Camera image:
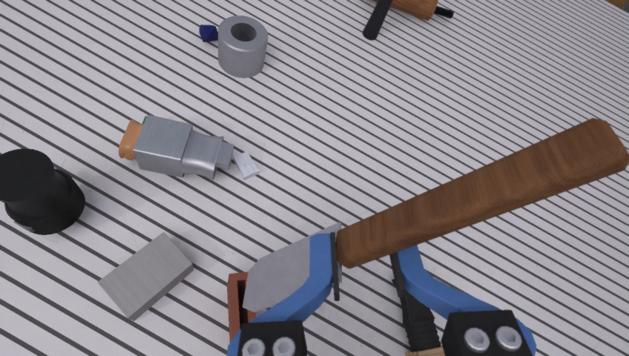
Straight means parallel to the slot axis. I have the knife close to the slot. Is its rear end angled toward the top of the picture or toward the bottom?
Top

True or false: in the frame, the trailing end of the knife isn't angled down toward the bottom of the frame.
True

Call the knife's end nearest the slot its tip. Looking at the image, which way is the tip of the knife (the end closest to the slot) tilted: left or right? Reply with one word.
left

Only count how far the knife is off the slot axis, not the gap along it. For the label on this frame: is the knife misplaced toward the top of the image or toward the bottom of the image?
Top

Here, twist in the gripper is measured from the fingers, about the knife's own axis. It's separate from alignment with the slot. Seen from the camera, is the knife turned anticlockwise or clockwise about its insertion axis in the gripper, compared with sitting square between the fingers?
Clockwise

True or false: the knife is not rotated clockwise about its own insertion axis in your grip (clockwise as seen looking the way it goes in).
False

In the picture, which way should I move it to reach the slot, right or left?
right

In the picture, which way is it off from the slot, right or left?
left

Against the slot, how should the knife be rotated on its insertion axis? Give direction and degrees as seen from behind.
Anticlockwise 17.7°

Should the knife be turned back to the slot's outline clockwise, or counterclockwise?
counterclockwise
